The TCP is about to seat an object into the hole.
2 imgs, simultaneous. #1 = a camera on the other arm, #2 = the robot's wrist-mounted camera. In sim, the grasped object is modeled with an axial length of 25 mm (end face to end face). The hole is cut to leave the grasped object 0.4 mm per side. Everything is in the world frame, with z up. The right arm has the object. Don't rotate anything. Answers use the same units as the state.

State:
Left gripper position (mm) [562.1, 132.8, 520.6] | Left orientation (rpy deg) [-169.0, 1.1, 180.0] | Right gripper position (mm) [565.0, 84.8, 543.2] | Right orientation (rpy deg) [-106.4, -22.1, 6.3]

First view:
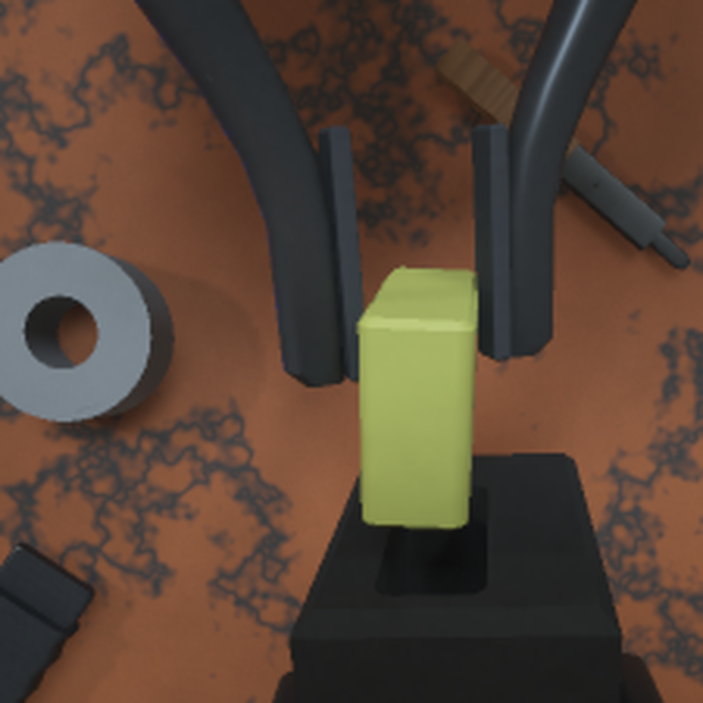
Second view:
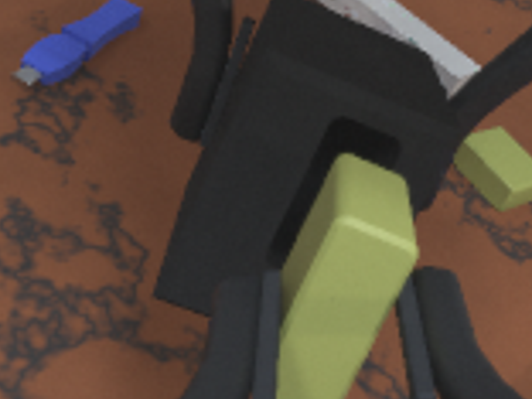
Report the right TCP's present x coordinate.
565.0

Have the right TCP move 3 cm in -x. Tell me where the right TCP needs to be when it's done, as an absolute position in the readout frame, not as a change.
[535.0, 84.8, 543.2]
